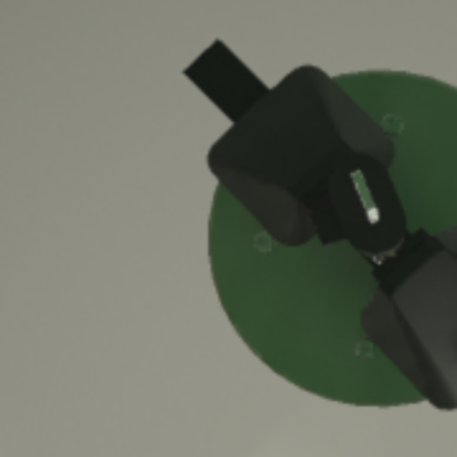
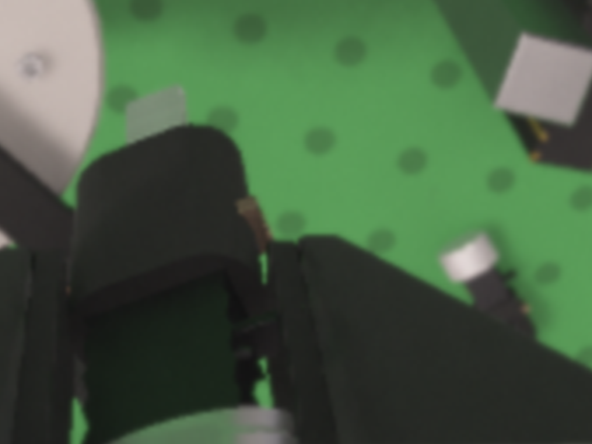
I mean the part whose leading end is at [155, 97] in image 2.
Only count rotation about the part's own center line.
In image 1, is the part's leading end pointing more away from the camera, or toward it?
toward

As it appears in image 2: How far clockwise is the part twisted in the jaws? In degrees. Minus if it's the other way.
-20.7

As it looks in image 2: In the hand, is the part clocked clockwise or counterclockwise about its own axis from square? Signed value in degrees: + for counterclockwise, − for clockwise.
20.7

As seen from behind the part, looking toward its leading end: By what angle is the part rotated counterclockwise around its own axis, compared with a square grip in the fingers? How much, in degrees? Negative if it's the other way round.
20.7
